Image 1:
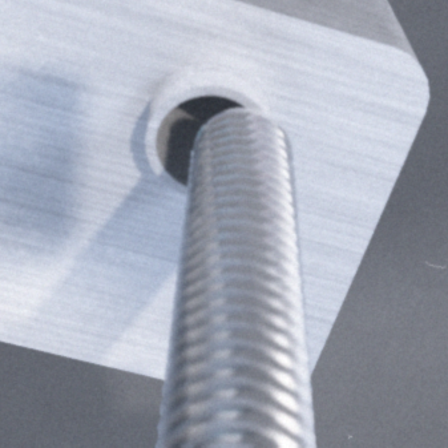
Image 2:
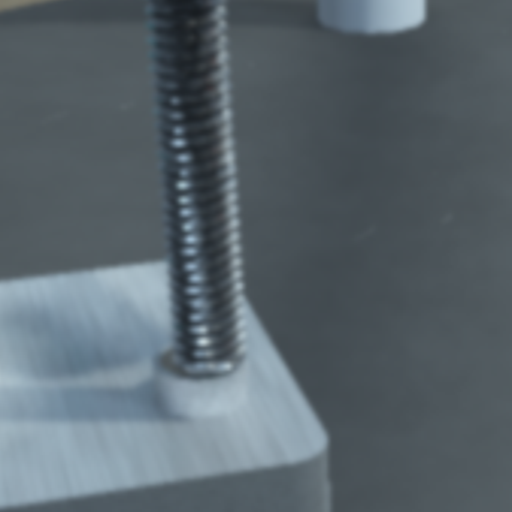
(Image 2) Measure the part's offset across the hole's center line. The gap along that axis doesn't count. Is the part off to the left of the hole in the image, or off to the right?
It's off to the right.

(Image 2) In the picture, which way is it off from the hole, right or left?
right

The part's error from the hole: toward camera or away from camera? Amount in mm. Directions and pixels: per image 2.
Toward camera, 3.4 mm.

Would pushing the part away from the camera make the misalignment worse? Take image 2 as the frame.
No

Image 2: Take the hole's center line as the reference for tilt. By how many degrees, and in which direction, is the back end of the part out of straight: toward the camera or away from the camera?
2°, away from the camera

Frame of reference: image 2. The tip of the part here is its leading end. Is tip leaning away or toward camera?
toward
